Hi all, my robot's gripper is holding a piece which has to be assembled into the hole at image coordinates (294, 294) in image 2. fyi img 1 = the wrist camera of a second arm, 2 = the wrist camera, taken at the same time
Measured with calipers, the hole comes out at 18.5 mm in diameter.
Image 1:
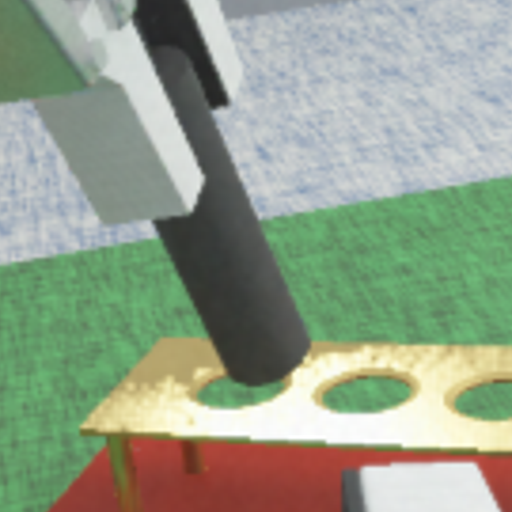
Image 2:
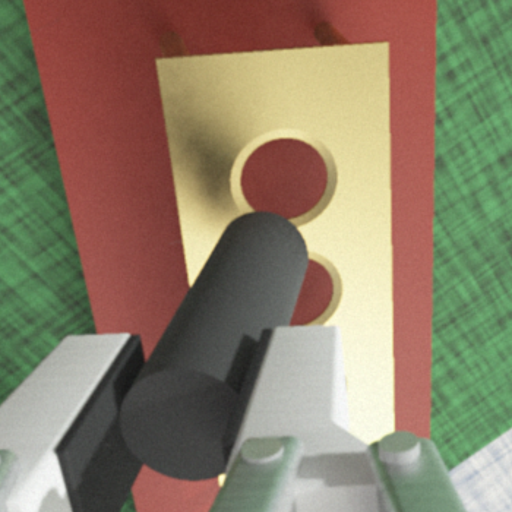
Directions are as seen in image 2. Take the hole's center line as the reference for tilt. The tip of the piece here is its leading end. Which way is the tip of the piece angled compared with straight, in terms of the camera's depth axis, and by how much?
Away from the camera, 13°
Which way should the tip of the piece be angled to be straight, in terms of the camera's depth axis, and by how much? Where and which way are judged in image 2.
Toward the camera, 13°
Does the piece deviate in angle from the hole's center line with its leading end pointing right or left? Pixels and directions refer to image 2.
Right
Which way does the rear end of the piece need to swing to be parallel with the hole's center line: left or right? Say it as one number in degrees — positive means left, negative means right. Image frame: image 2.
-17
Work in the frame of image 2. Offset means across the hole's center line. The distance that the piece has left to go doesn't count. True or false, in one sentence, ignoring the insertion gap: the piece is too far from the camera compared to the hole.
False, it is not too far from the camera.
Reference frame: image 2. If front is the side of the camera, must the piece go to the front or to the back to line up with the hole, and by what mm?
To the back, 19 mm.
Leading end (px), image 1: x=267, y=354
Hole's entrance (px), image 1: x=366, y=390
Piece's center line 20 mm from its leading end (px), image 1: x=233, y=279
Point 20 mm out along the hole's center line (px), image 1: x=357, y=299
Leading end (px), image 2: x=263, y=253
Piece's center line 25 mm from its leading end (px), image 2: x=241, y=304
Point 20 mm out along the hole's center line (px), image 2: x=316, y=340
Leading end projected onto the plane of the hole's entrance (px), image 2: x=253, y=230
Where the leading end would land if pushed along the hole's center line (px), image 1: x=274, y=404
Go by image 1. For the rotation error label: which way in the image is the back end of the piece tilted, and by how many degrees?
Left, 13°
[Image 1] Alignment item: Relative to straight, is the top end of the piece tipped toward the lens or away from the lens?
The top end is tipped 16° toward the lens.
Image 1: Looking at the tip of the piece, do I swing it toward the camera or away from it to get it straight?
Toward
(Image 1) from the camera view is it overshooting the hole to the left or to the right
to the left
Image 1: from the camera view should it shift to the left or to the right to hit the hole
to the right
